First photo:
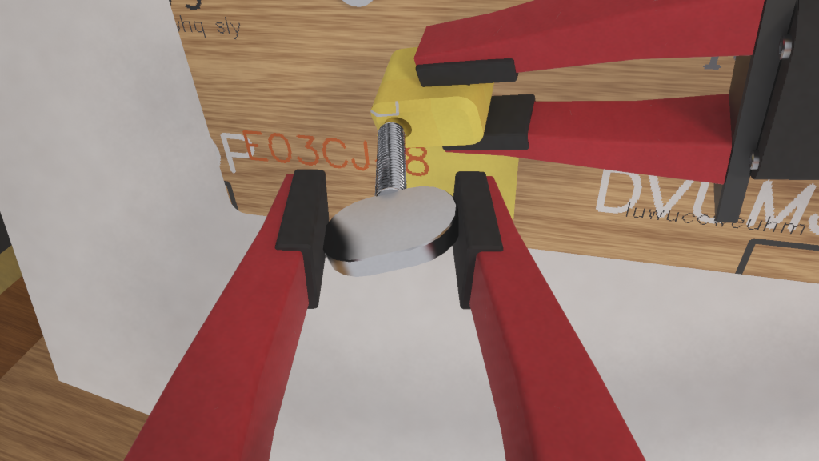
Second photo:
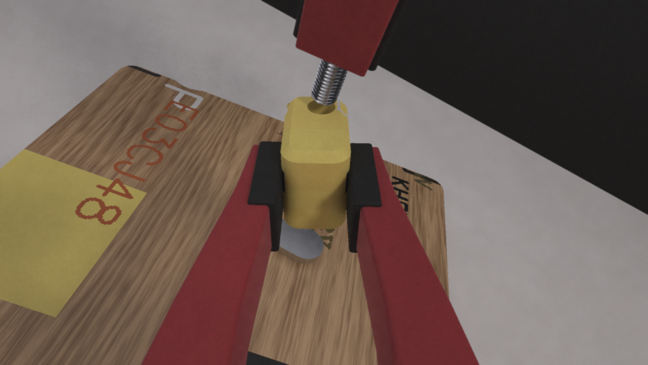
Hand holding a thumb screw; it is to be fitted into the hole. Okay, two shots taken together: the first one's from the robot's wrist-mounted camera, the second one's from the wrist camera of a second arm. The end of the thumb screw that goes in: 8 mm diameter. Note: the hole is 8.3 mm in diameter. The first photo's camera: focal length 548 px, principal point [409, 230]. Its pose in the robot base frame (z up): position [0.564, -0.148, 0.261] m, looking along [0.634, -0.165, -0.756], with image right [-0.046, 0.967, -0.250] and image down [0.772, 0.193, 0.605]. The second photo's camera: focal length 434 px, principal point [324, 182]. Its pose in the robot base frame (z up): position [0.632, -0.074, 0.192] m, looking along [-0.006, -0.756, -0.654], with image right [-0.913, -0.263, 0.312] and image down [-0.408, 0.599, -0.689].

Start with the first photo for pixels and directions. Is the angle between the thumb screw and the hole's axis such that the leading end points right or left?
left
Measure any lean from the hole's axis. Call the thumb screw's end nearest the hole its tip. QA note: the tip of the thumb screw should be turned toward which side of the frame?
Right
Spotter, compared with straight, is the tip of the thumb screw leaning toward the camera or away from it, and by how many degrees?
Away from the camera, 20°
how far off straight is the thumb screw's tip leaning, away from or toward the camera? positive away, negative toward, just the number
+20°
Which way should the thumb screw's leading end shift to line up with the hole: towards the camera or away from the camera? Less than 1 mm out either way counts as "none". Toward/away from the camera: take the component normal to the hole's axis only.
none
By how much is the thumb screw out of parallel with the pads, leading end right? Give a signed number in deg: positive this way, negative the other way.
0
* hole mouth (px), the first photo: [397, 127]
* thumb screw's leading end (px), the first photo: [391, 133]
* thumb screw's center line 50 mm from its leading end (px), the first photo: [390, 248]
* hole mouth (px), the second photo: [321, 106]
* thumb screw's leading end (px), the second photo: [323, 95]
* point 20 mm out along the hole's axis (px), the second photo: [323, 40]
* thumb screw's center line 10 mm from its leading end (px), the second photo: [332, 71]
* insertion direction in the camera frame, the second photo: [-0.03, 0.76, 0.65]
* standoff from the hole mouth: 3 mm
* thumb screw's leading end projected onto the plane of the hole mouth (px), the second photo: [323, 104]
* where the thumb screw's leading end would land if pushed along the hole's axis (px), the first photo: [393, 126]
